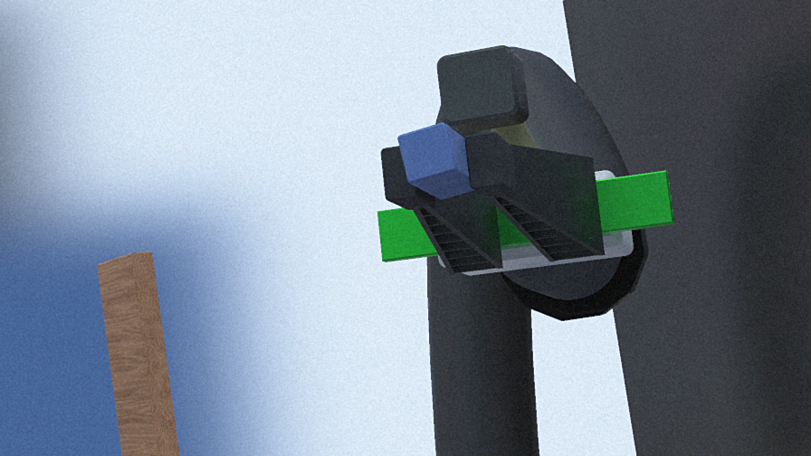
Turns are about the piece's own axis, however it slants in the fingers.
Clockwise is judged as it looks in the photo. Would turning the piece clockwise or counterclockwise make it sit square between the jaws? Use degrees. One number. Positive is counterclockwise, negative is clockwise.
-8.0
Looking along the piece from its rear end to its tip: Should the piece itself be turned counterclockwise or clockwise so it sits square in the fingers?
Counterclockwise
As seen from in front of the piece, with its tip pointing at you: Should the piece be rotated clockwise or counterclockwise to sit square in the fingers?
Clockwise
